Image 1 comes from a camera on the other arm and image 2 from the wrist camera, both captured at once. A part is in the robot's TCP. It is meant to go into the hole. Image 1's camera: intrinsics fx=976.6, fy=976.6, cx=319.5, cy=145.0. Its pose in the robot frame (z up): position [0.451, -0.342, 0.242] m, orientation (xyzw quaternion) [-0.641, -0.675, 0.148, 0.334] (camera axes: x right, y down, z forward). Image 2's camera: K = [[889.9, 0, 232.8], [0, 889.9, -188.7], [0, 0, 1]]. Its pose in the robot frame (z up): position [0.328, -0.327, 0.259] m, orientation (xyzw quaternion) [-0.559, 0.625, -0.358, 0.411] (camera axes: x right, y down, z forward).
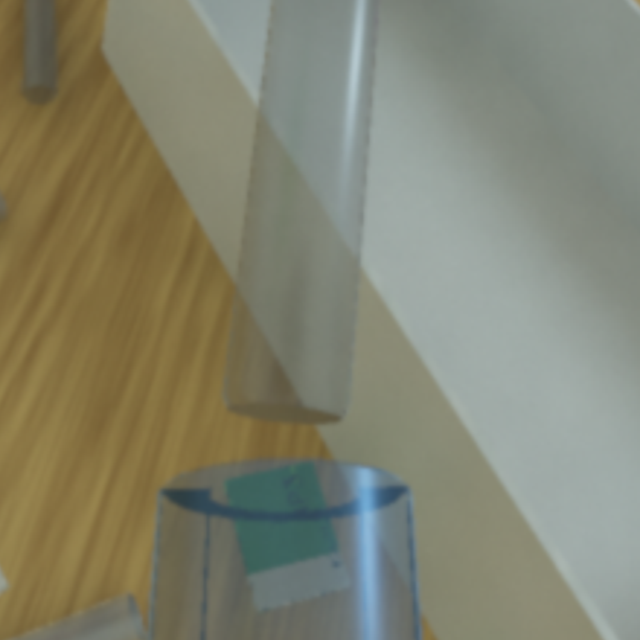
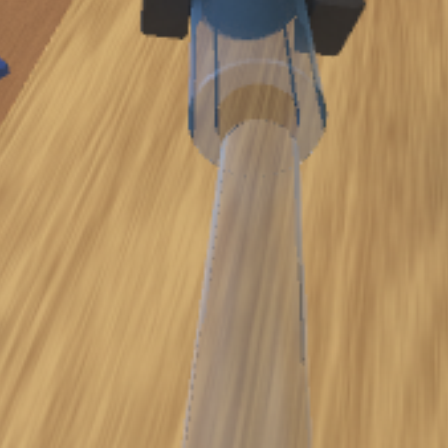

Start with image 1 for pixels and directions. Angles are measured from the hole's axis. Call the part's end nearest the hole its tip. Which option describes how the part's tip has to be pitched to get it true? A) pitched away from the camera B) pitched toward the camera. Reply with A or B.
B
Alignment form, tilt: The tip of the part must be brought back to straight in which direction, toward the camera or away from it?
The tip must be brought back 10° toward the camera.
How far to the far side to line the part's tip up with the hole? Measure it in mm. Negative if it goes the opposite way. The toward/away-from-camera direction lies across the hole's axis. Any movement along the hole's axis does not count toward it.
-0.3
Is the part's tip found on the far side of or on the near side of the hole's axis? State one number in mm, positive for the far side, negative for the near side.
0.3
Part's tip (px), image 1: (284,414)
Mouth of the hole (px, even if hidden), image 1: (285,492)
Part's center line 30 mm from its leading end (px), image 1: (317,85)
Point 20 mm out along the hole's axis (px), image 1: (285,259)
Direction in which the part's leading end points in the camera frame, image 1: [-0.09, 0.91, -0.41]
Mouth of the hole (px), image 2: (257,120)
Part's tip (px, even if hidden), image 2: (259,152)
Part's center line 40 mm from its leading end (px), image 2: (249,384)
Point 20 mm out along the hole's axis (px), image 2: (266,229)
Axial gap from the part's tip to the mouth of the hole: 6.2 mm
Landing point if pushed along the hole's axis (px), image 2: (257,122)
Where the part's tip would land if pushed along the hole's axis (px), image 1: (284,494)
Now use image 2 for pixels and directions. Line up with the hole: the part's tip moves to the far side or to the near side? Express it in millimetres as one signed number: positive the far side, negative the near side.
-0.3
